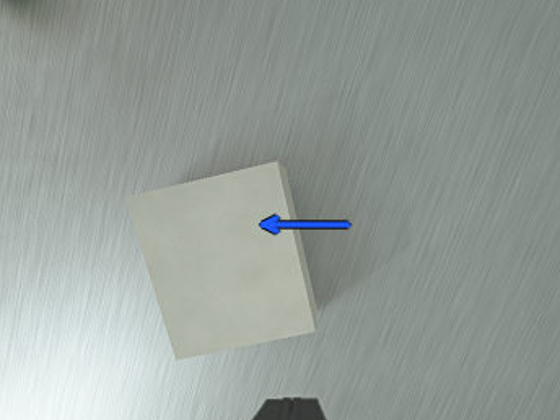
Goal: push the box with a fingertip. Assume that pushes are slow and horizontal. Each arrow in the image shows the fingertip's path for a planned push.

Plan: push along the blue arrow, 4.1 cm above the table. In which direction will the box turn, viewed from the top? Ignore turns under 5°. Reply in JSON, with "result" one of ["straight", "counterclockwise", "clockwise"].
{"result": "counterclockwise"}
